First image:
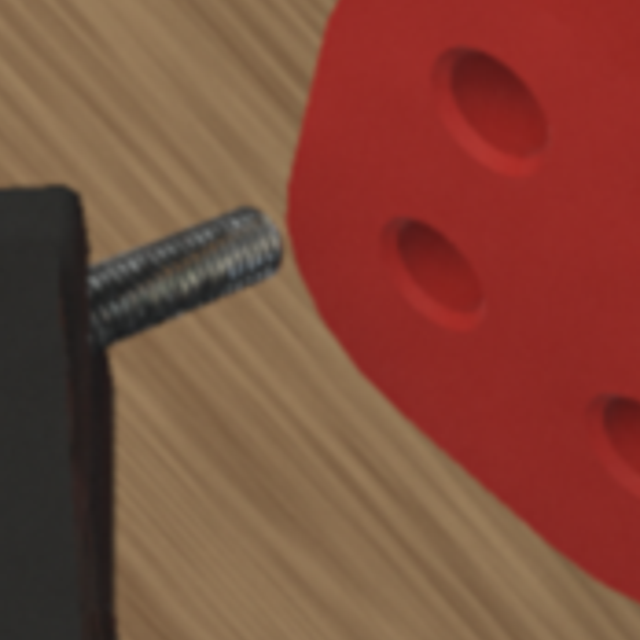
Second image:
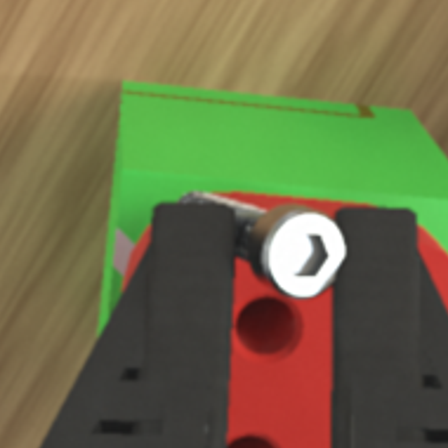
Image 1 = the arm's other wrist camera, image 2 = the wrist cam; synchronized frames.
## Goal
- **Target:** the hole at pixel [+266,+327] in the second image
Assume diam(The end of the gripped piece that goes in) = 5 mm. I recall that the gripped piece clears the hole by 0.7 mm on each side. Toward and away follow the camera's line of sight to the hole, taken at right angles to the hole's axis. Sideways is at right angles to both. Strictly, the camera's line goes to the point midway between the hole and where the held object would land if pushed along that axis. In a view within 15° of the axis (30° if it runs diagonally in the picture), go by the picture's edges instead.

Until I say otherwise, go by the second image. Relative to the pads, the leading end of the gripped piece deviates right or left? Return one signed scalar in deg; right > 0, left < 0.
-26
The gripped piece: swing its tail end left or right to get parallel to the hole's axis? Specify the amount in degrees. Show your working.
Leading end at (194, 214)
20 mm back along its center line: (278, 244)
If it were straight, that would be at (207, 264)
The difference has a component of 73.7 px right
At about 11.48 px/mm, that's 73.7 / 11.48 = 6.4 mm
Its tail end leans asin(6.4 / 20) = 19° that way, so its leading end points left
=> Left, 19 degrees
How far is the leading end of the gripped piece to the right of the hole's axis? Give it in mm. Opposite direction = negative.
-3.4
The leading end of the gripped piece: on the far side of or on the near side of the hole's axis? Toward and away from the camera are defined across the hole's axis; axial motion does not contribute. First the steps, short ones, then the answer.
The second image: leading end at (194, 214), hole at (266, 327)
The first image: leading end at (256, 242), hole at (431, 274)
Let g be the gap along the axis, d the offset away from the second image's camera, and s the offset to the right in the second image
s ≈ -3.4 mm
In the second image it looks -13.2 mm out along the axis: 0.32 g + 0.95 d + 0.04 s = -13.2
In the first image it looks 6.9 mm out along the axis: 0.85 g - 0.34 d - 0.39 s = 6.9
Solving: g = 0.9 mm, d = -14.1 mm
=> Near side
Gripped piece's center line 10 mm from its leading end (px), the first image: (140, 289)
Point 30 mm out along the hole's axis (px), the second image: (305, 436)
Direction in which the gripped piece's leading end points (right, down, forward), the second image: [-0.42, -0.12, 0.90]
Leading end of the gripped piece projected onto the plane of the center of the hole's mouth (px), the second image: (193, 212)
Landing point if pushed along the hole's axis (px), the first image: (266, 234)
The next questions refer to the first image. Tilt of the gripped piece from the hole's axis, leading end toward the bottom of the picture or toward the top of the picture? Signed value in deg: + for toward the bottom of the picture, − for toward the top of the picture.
11
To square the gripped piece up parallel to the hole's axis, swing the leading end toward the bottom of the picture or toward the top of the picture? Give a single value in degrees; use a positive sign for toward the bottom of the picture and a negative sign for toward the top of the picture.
-11
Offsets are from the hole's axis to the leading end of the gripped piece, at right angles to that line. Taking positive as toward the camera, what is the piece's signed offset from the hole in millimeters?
-12.1 mm
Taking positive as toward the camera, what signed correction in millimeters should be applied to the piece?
+12.1 mm
